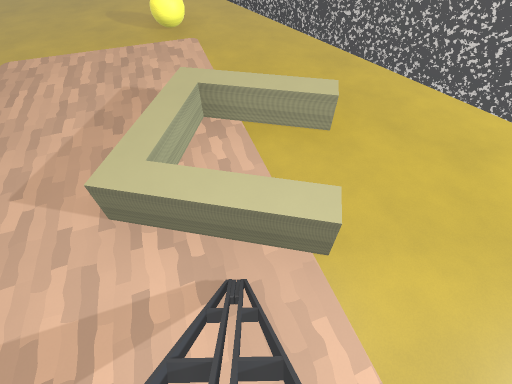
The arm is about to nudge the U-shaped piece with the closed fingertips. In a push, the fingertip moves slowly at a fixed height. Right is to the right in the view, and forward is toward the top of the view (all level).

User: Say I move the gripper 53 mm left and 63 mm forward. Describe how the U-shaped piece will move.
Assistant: It slides, and turns clockwise by about 15° (seen from above).

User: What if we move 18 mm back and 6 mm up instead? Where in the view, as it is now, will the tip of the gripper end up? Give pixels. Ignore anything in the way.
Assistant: (233, 314)

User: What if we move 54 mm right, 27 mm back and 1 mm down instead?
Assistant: (347, 339)
